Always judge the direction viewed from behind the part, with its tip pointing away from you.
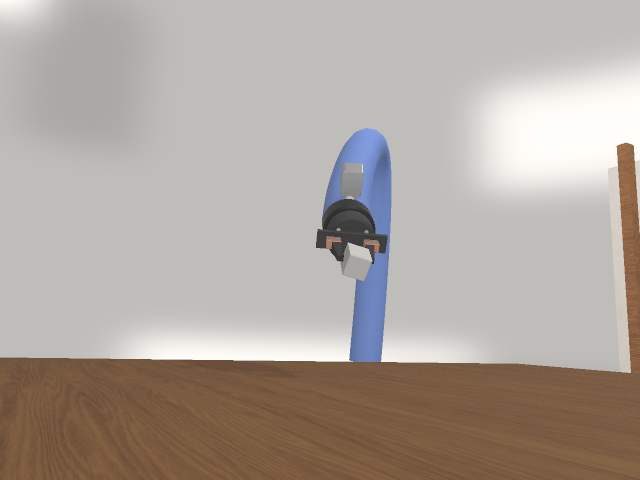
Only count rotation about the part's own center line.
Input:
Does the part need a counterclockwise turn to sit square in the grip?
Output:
No
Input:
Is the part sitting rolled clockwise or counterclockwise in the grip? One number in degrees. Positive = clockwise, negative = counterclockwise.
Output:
-13.7
